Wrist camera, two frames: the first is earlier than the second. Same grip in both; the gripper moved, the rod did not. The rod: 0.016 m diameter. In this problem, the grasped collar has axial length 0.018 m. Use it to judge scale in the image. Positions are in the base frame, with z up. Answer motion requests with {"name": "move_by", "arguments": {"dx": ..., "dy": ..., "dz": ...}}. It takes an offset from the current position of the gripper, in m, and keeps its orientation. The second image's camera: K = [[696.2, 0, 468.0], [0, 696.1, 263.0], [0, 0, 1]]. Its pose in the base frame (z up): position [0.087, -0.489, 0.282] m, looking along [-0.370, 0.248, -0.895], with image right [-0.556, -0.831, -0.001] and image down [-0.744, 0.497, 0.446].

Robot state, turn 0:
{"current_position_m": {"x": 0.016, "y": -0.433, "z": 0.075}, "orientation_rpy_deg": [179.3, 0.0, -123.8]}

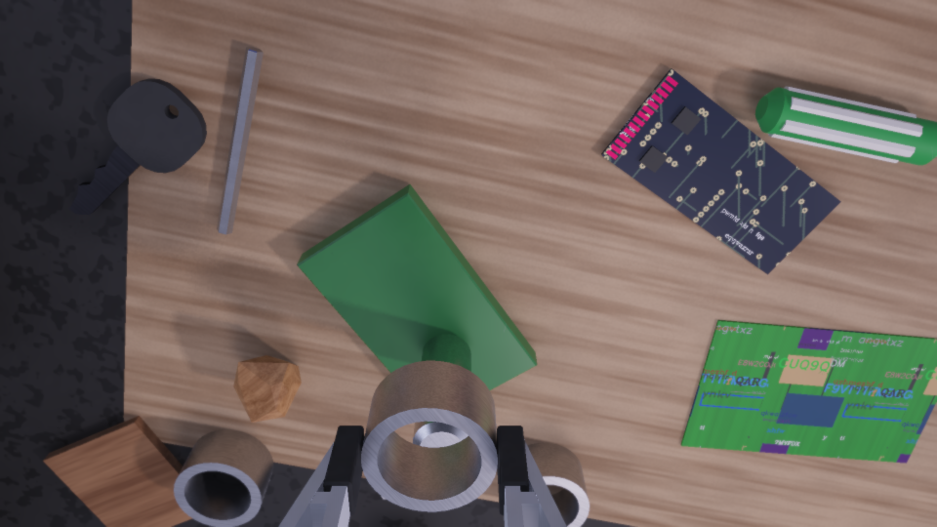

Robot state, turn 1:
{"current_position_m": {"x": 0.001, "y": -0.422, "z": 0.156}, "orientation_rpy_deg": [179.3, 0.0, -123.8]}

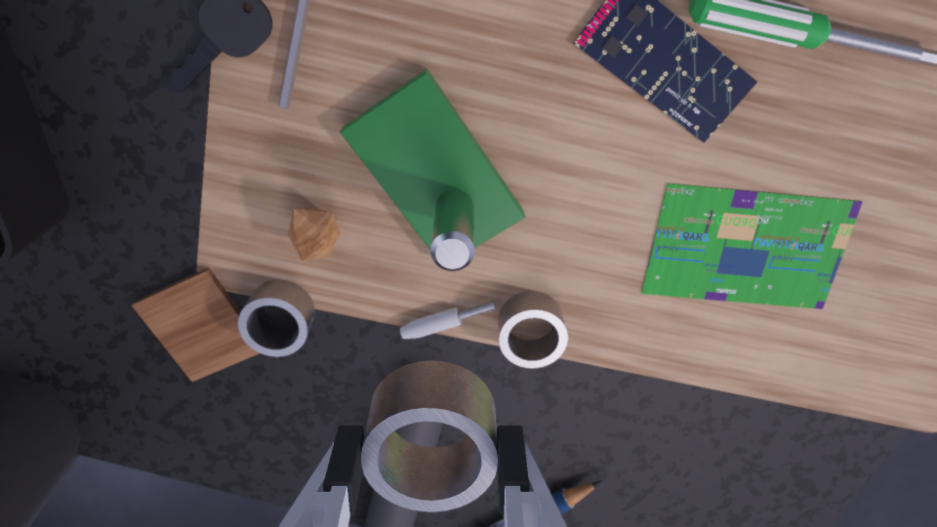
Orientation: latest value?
[179.3, 0.0, -123.8]
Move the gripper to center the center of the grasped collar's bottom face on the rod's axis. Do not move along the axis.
{"name": "move_by", "arguments": {"dx": -0.002, "dy": -0.002, "dz": 0.000}}
